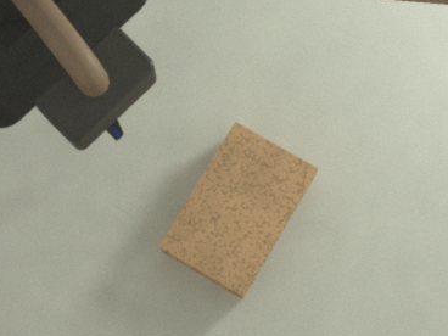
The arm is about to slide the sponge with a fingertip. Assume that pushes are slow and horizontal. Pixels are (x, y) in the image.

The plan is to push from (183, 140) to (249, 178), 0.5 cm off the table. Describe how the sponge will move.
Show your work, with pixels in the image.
In the image, it goes mostly right.
The center of mass is at (239, 211).
The push's line passes above the center of mass.
Pushing right, above the center of mass, turns it clockwise.
Answer: It slides, and turns clockwise by about 20° (seen from above).
